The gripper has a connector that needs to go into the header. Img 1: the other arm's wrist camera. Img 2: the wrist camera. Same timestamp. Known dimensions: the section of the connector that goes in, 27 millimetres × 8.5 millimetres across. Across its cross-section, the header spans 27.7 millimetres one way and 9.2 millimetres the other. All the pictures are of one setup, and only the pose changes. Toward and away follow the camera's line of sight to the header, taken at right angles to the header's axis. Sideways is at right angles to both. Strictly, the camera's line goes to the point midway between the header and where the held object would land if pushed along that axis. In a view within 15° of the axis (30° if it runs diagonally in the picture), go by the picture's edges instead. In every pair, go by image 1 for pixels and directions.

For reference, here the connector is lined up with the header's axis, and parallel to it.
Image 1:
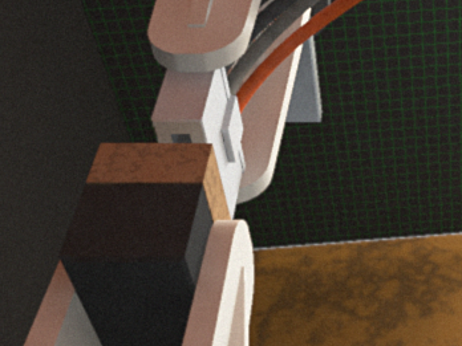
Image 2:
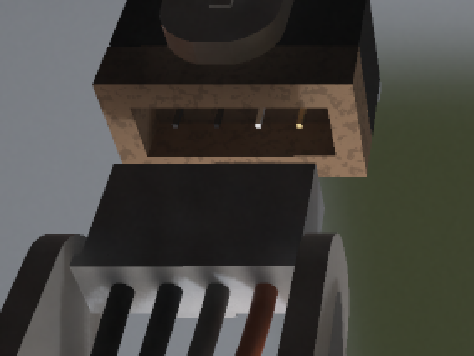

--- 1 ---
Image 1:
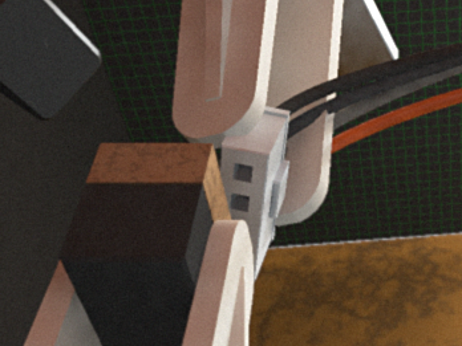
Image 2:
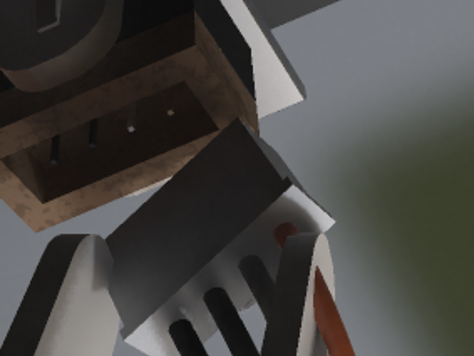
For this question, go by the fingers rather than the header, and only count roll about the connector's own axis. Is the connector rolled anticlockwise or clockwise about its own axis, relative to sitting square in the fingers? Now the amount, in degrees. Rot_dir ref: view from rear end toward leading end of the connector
31° anticlockwise
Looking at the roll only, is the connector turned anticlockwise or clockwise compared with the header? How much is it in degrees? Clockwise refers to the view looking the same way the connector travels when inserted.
11° anticlockwise
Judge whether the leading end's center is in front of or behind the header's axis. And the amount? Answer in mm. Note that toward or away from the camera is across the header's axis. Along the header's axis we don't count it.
3.8 mm behind
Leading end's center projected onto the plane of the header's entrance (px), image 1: x=231, y=250
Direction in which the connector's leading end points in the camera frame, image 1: [-0.03, 0.52, -0.85]
